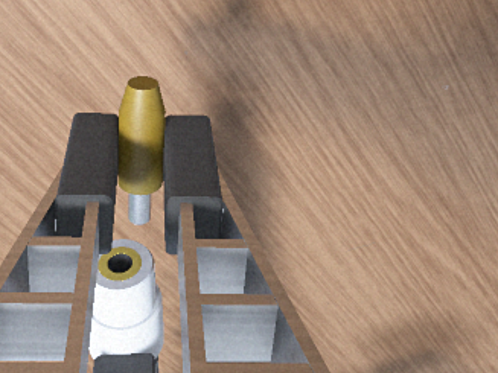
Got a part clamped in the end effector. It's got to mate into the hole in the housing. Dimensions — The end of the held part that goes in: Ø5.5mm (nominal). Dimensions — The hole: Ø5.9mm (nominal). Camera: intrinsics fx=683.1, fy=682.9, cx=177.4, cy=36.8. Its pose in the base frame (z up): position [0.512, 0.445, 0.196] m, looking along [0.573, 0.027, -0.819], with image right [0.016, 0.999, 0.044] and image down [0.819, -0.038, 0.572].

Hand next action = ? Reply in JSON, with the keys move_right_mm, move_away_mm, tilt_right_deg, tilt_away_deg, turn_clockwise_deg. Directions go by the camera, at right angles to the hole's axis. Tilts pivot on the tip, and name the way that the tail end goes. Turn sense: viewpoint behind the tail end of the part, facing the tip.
{"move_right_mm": -5.3, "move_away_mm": -8.5, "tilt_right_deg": -4, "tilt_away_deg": -6, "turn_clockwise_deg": 0}

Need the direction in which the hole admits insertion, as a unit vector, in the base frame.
[1.00, 0.00, 0.10]

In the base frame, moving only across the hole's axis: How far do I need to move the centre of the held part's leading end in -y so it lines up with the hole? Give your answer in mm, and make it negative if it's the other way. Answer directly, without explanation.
5

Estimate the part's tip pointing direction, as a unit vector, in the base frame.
[0.98, -0.07, 0.20]

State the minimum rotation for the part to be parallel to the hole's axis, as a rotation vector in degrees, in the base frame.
[0, 6, 4]
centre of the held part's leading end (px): (139, 219)
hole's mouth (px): (119, 263)
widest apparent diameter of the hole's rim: 26 px
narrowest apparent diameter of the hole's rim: 20 px
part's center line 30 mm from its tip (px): (142, 110)
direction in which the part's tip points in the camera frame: [-0.04, 0.92, 0.39]
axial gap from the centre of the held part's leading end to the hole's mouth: 5 mm
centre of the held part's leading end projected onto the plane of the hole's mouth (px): (140, 234)
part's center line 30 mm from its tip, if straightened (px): (132, 118)
